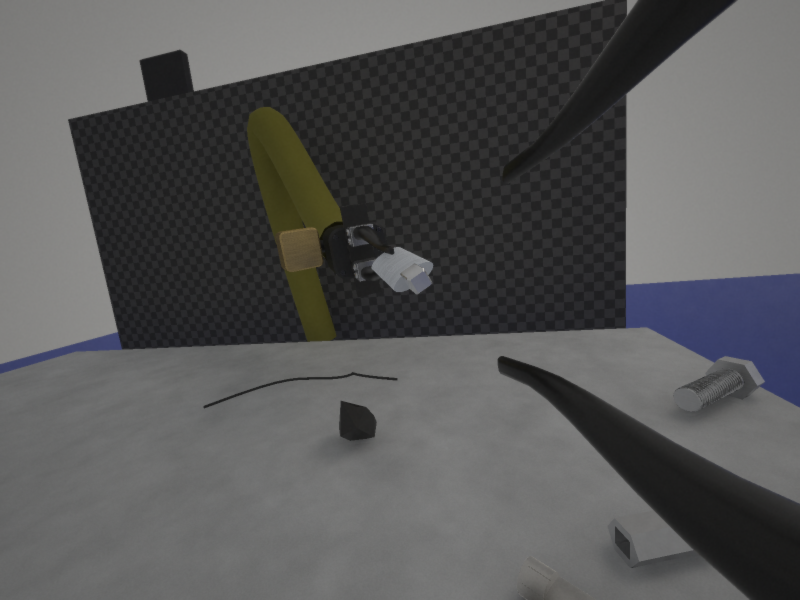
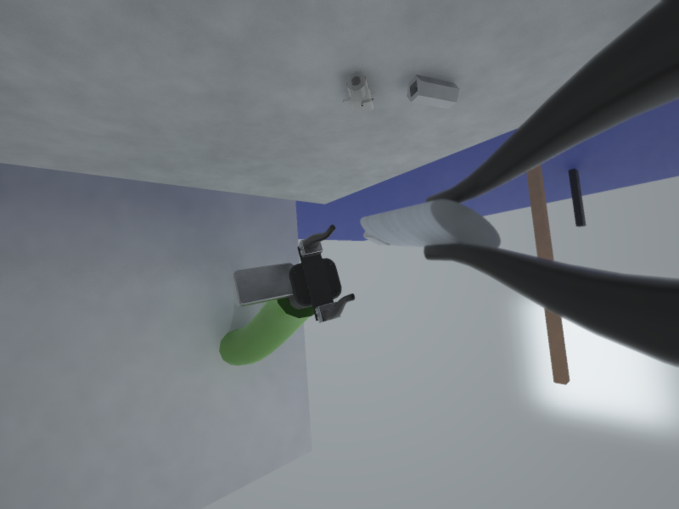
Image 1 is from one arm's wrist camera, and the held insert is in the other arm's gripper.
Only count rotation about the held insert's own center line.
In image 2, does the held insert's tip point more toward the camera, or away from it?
Away

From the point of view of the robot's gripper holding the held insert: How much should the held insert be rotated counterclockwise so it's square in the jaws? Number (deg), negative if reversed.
24

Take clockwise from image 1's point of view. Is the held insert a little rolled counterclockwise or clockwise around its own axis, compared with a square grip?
Counterclockwise
